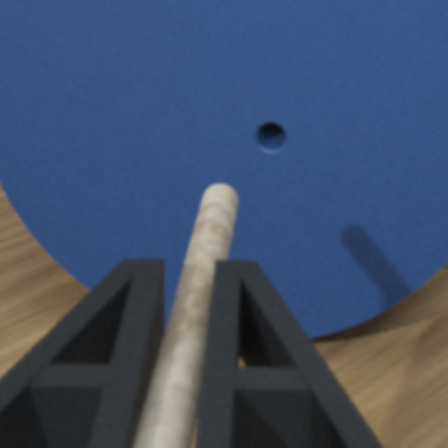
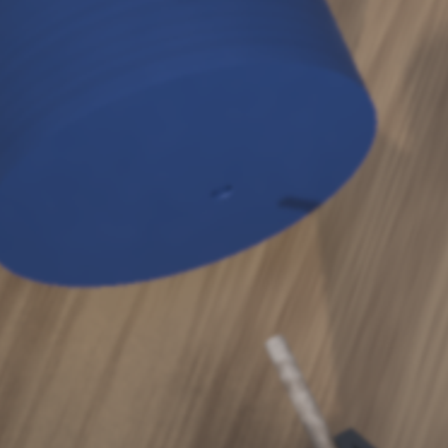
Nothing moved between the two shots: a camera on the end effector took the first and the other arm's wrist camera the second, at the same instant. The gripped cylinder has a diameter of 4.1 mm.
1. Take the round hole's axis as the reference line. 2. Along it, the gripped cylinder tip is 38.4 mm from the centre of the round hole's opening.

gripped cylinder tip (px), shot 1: (220, 201)
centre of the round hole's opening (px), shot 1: (271, 137)
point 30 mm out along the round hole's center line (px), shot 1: (242, 234)
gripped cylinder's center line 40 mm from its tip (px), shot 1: (167, 424)
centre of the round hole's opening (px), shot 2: (222, 192)
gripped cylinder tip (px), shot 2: (274, 341)
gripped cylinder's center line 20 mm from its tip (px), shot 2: (317, 429)
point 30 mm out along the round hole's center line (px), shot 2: (269, 314)
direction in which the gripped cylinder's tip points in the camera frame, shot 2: [-0.44, -0.81, 0.38]
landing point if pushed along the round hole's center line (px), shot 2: (210, 177)
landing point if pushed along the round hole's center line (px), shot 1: (262, 84)
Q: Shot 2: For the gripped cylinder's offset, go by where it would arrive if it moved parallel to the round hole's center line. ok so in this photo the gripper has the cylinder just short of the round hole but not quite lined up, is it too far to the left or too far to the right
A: too far to the left
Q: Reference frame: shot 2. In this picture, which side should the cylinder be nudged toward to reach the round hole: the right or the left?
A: It should be nudged toward the right.
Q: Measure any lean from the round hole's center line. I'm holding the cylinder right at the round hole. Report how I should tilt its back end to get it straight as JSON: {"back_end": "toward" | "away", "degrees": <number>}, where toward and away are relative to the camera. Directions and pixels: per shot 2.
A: {"back_end": "away", "degrees": 3}
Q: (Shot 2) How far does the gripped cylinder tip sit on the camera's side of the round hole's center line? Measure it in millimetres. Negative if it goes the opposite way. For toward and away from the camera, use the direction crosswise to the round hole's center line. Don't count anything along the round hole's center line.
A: 8.7
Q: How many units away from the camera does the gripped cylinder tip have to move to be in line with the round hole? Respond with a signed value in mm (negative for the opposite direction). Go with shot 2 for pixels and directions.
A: 8.7
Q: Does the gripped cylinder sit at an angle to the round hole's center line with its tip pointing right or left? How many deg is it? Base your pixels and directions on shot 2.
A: left, 4°
